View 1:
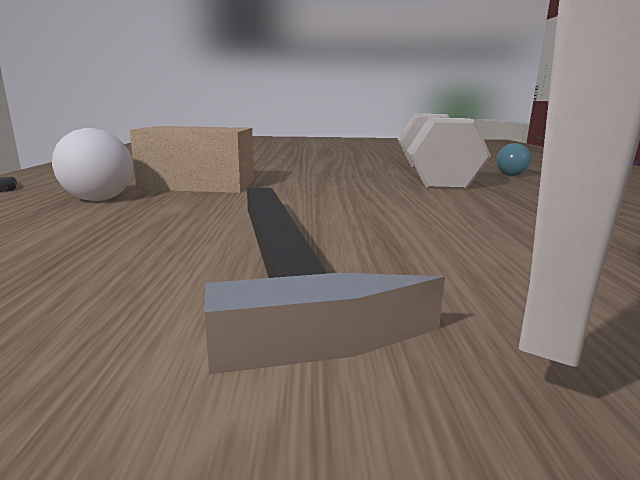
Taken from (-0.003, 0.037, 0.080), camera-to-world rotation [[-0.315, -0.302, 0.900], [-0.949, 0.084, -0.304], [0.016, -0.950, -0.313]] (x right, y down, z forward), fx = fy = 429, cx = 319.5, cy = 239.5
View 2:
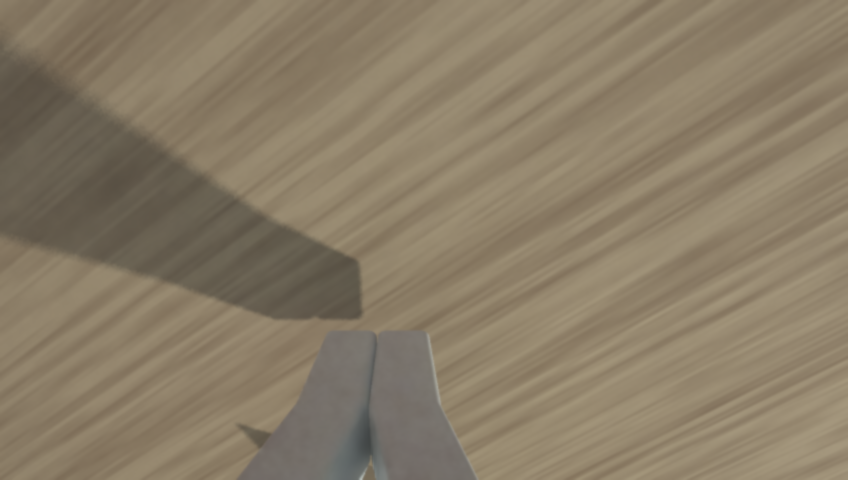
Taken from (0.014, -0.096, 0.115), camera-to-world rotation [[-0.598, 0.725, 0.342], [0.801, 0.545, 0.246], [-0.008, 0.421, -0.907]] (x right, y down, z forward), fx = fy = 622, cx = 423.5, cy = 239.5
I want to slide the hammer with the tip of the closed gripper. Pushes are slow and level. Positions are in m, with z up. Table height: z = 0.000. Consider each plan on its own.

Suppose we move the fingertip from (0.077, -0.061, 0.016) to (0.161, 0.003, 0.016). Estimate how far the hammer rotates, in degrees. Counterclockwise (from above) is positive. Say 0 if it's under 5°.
53

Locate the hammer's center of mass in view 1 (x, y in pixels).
(302, 300)

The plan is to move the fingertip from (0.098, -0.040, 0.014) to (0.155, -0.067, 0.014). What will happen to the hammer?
It slides, and turns counterclockwise by about 25° (seen from above).

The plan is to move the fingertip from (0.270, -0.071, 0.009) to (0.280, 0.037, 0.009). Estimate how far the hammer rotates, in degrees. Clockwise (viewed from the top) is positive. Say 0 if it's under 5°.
-28

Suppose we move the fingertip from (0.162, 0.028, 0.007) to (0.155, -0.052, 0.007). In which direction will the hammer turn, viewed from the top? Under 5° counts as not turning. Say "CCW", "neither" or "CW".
CW
